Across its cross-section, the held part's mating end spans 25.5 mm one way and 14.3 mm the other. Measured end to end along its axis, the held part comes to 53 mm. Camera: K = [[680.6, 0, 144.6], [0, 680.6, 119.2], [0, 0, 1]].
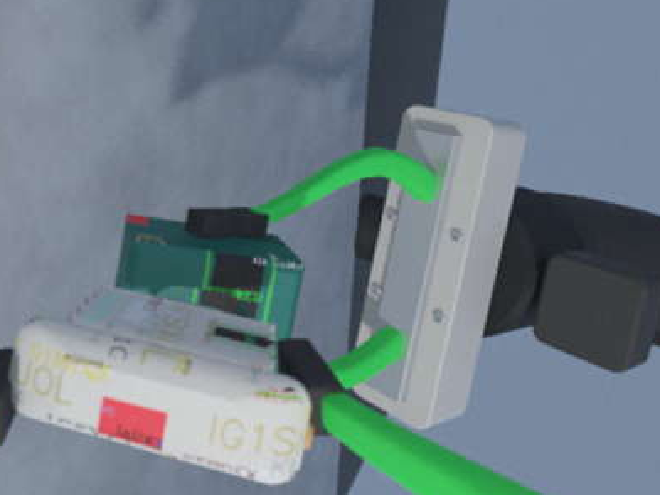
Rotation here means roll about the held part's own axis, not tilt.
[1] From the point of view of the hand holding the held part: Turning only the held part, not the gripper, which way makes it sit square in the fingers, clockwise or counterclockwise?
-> Counterclockwise
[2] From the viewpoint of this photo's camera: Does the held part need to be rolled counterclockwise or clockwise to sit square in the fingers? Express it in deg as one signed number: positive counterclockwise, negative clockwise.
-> 12
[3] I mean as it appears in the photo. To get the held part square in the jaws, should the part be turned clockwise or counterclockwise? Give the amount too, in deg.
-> 12 degrees counterclockwise
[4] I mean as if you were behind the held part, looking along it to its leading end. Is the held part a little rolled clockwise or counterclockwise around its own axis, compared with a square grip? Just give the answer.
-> Clockwise
